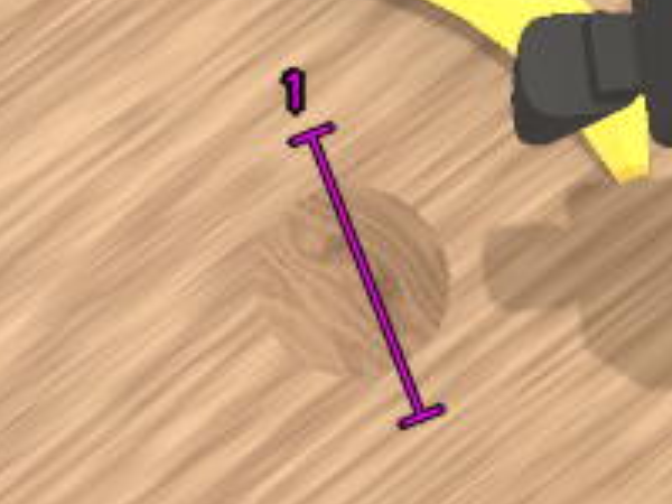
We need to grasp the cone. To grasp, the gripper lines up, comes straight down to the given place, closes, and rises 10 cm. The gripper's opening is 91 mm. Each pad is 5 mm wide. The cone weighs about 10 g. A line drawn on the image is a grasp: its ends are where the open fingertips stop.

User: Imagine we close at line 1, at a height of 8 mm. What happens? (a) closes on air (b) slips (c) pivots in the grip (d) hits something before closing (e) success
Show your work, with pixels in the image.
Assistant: Open fingertips: (311, 134) and (421, 416)
Way in: clear.
The fingers overlap it by 8 mm from their tips.
They meet a corner or a slope.
That's too steep for friction to hold.
Answer: b
